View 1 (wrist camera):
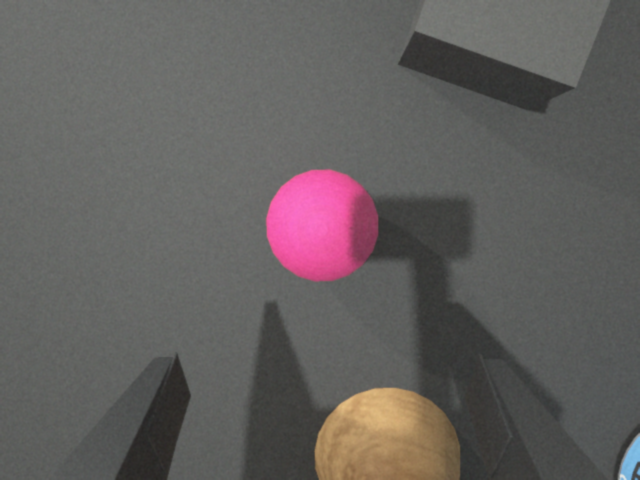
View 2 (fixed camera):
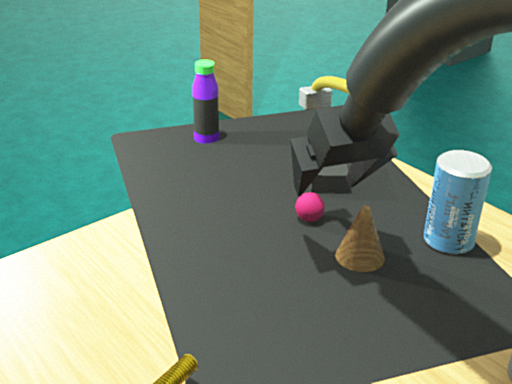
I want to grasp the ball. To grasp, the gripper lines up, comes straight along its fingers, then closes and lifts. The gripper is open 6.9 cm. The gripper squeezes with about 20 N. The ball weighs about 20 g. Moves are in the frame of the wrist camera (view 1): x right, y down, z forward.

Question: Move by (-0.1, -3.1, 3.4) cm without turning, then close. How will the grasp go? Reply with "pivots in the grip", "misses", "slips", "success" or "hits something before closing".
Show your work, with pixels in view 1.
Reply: Open fingertips: (216, 243) and (428, 243)
Their height above the table: 3.4 cm
Way in: clear.
The fingers overlap it by 0.5 cm from their tips.
They meet a corner or a slope.
That's too steep for friction to hold.
Answer: slips

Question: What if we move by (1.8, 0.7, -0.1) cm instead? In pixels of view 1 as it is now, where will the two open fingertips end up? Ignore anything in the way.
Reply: (258, 405) and (548, 407)

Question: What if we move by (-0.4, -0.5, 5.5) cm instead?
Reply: (221, 313) and (404, 313)
